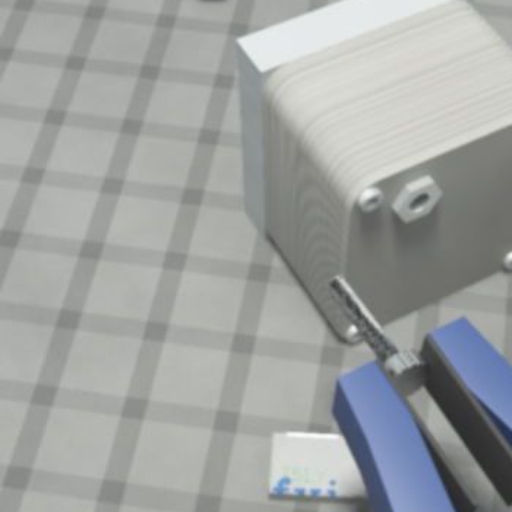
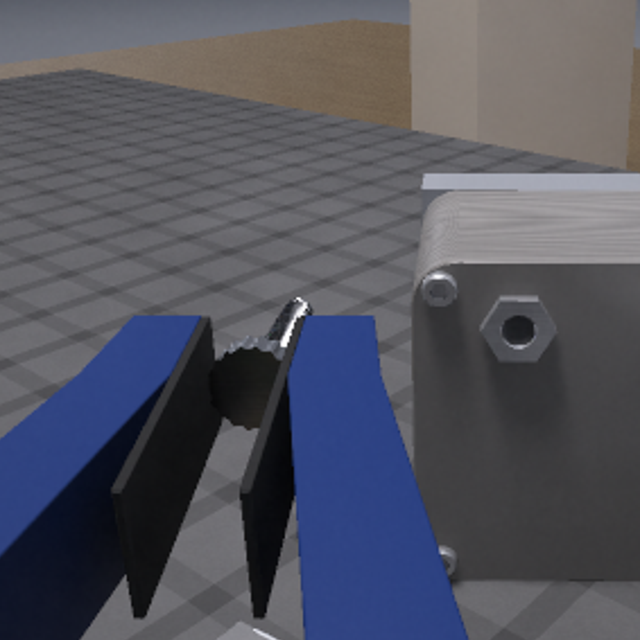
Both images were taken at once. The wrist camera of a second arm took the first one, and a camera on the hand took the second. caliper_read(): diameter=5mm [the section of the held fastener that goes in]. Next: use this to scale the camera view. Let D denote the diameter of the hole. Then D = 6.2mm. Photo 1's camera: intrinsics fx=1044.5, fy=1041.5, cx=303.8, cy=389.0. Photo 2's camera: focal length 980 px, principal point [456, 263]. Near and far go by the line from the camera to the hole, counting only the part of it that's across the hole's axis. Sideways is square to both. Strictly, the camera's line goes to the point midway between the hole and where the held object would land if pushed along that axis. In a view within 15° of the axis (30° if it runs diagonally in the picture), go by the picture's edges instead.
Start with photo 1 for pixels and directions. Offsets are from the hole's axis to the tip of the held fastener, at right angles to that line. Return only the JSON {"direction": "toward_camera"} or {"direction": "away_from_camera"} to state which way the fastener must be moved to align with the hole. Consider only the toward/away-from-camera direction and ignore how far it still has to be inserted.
{"direction": "away_from_camera"}

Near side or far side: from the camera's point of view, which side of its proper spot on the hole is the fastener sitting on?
Near side

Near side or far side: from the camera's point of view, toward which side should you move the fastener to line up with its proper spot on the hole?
Far side

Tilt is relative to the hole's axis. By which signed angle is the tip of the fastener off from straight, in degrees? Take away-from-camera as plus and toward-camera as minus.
+5.4°

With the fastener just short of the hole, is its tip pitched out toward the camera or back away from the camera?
Back away from the camera

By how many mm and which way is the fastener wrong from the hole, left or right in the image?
28.3 mm left

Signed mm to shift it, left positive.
-28.3 mm

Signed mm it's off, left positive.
28.3 mm
